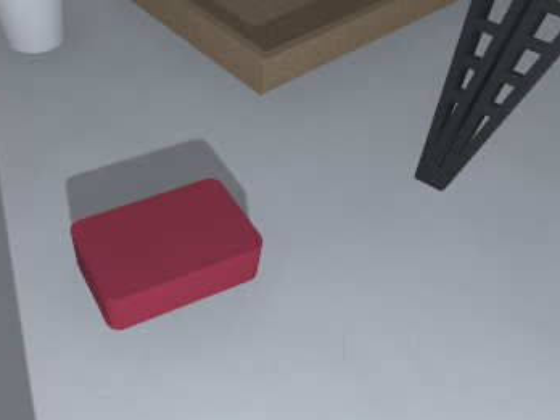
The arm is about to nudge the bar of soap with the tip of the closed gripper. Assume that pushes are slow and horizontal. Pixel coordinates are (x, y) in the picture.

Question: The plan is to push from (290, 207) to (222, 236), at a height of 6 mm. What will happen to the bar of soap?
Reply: It slides along with almost no turn.
